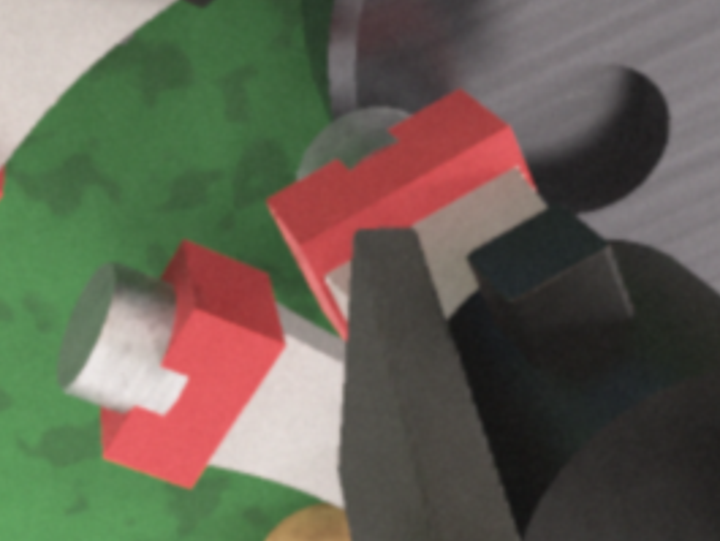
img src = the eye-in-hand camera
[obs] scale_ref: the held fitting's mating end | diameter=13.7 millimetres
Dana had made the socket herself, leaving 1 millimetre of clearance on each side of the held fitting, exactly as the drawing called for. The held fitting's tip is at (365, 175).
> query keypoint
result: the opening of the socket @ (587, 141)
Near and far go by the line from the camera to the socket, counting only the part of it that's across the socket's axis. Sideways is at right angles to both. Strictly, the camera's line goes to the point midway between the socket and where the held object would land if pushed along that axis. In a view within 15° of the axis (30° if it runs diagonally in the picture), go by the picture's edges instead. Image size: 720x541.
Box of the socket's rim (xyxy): [504, 64, 669, 214]
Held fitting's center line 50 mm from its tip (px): (648, 479)
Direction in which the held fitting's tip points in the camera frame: [-0.20, -0.46, 0.87]
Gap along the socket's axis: 2 mm
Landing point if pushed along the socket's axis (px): (360, 165)
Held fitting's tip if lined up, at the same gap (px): (594, 151)
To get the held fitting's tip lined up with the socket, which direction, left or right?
Right
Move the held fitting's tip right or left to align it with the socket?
Right
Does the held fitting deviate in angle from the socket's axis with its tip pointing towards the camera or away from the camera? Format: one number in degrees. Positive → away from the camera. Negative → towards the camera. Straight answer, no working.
0
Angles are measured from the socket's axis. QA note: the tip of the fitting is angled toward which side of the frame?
Left
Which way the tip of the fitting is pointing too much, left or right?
It points too much to the left.
